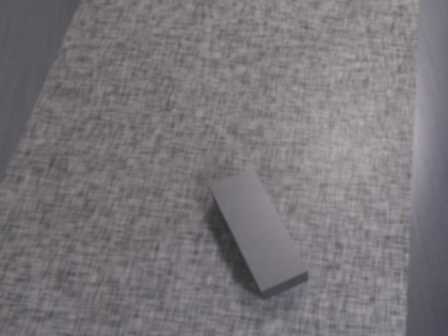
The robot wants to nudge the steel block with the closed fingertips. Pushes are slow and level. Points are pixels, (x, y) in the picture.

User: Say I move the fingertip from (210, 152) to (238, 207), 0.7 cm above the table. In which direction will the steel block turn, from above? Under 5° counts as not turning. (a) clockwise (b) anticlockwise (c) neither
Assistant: c
